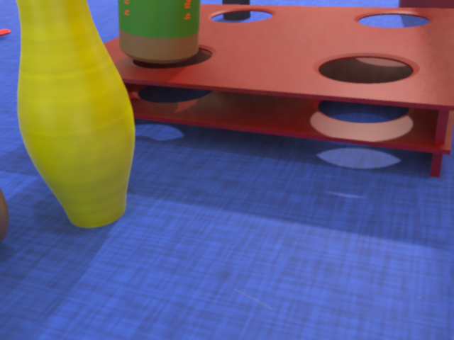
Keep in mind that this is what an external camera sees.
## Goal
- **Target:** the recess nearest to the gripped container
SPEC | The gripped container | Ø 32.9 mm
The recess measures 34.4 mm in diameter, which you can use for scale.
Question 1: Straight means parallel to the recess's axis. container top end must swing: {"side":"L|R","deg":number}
{"side":"L","deg":7.5}

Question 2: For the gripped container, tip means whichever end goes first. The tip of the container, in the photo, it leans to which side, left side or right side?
left

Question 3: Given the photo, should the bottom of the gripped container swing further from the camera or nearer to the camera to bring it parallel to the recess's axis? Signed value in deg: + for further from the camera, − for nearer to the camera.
-2.7

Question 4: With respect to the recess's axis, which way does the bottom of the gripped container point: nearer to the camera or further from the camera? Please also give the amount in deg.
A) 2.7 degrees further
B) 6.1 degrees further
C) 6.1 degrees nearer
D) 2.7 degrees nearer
A

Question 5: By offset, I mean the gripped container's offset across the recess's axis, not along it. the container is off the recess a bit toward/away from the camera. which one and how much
toward, 3.0 mm

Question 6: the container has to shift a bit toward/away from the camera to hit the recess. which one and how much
away, 3.0 mm

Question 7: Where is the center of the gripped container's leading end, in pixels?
[159, 52]

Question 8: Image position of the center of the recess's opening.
[172, 55]

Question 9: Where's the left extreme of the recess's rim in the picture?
[132, 59]

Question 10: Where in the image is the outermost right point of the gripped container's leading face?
[193, 53]

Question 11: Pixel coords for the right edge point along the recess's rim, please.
[211, 51]

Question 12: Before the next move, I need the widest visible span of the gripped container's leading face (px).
69 px

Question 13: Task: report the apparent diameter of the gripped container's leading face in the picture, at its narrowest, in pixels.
21 px

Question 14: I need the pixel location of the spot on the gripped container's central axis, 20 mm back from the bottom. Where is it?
[159, 3]

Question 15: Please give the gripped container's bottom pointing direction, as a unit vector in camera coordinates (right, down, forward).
[-0.08, 0.87, 0.49]

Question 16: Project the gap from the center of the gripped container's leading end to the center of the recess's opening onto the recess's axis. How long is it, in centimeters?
0.26 cm

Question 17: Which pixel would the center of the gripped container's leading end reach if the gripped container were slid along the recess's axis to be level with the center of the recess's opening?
[159, 58]

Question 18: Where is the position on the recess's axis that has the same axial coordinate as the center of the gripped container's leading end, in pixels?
[171, 49]

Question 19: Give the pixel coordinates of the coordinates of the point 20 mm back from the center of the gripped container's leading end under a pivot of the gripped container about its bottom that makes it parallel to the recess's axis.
[153, 3]
